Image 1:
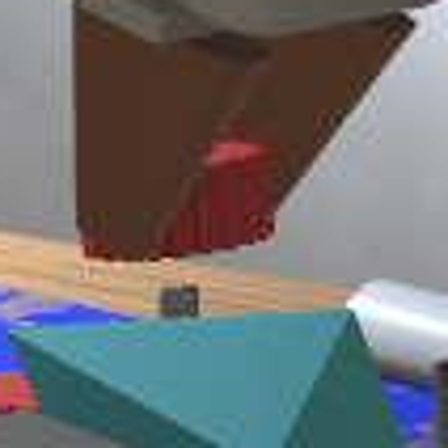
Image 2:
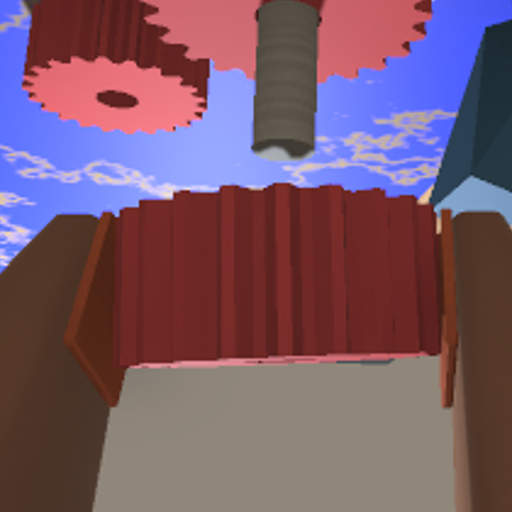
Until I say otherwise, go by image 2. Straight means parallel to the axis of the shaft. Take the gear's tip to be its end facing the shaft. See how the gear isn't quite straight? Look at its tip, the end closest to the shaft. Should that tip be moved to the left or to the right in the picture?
Right

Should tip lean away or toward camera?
away

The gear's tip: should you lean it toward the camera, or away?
away
